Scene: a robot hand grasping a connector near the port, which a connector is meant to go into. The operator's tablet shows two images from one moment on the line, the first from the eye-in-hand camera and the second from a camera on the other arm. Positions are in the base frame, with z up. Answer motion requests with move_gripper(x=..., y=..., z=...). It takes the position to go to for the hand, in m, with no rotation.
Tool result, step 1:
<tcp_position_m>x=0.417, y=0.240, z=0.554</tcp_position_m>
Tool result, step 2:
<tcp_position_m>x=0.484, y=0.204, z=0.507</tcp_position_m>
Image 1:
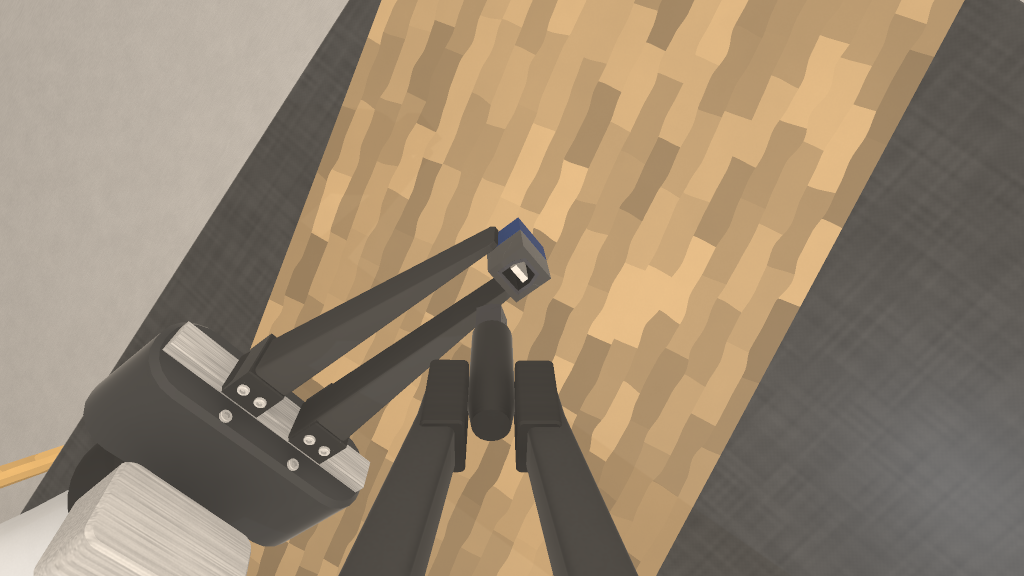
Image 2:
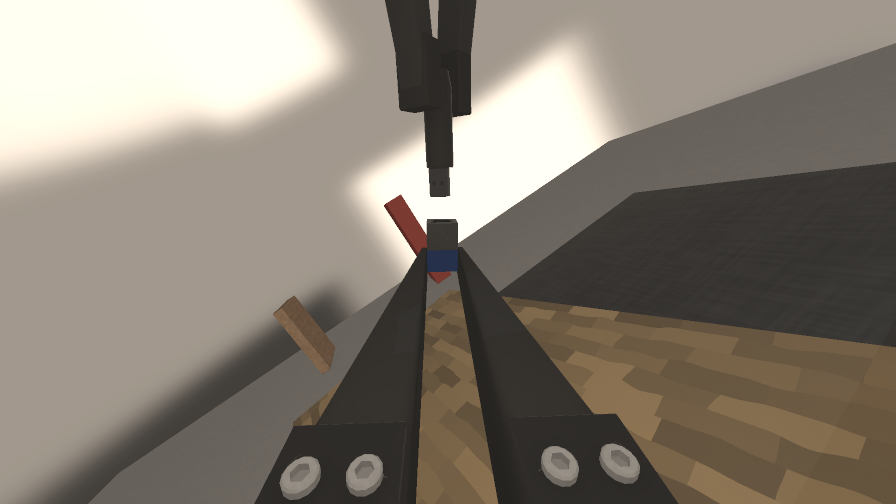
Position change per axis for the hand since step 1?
x=0.067, y=-0.036, z=-0.047
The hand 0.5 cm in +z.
move_gripper(x=0.484, y=0.204, z=0.512)
